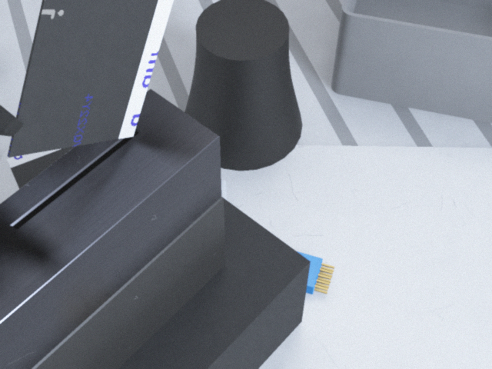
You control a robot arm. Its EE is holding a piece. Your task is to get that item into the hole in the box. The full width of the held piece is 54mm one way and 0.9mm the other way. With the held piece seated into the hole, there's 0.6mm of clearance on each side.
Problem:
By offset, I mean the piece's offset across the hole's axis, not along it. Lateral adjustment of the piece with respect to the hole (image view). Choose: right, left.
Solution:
Left
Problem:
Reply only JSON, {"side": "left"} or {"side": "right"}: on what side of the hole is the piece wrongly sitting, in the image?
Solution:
{"side": "right"}
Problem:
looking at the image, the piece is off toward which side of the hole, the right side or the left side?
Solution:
the right side
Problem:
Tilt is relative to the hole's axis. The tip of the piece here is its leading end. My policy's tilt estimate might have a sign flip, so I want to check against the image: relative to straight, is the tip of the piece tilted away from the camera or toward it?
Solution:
The tip is tilted toward the camera.
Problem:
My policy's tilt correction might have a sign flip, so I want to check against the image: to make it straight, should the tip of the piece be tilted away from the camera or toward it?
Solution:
The tip should be tilted away from the camera.
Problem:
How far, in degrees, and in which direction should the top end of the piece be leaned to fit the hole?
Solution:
27° to the left
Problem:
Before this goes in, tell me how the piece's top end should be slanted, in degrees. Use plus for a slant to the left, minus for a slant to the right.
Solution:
+27°
